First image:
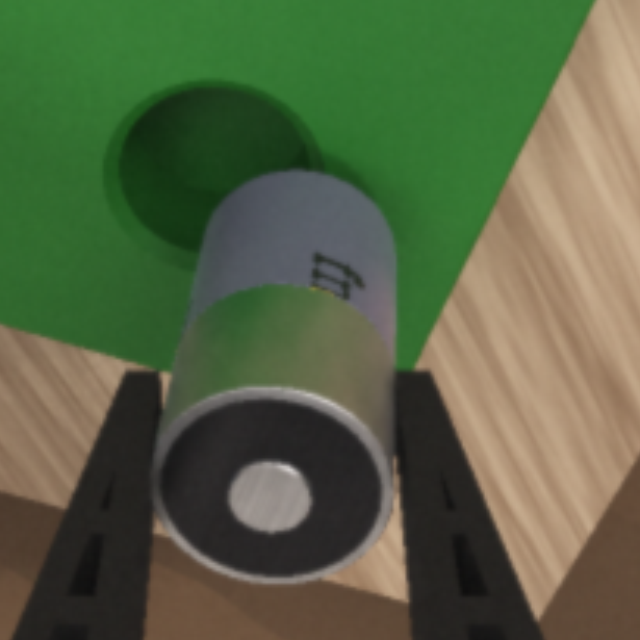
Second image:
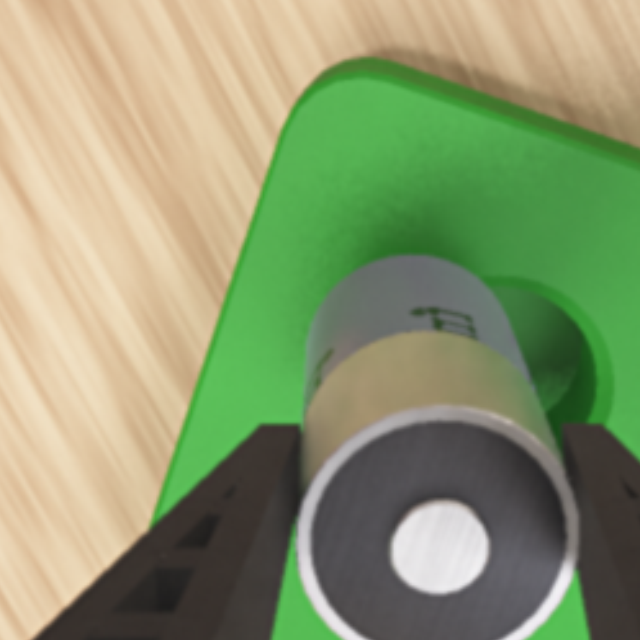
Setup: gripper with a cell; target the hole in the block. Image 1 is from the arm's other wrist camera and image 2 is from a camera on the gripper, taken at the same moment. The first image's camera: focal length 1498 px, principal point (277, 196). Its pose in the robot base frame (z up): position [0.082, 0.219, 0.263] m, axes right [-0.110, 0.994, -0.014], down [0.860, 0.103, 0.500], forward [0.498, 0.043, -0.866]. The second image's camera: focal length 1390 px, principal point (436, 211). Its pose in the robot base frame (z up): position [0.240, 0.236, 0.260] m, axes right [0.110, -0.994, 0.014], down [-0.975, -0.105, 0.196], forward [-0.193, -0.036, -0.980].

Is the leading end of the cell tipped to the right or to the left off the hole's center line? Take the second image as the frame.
left

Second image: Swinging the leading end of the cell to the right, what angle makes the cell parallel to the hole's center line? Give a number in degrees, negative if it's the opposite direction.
3

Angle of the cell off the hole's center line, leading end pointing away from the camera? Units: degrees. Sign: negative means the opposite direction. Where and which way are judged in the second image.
-3

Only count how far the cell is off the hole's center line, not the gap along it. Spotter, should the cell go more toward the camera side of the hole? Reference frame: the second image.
No

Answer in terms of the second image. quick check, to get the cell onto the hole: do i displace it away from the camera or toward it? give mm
away from the camera, 8 mm
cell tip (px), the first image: (299, 255)
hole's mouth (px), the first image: (214, 180)
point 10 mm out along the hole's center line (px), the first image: (210, 218)
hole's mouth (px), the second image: (499, 388)
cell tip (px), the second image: (409, 354)
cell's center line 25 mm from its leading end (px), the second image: (422, 433)
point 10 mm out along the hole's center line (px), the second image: (503, 414)
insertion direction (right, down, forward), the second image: [-0.01, -0.20, 0.98]
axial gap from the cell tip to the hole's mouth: 8 mm
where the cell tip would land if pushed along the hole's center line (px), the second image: (410, 336)
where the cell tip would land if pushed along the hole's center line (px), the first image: (299, 225)
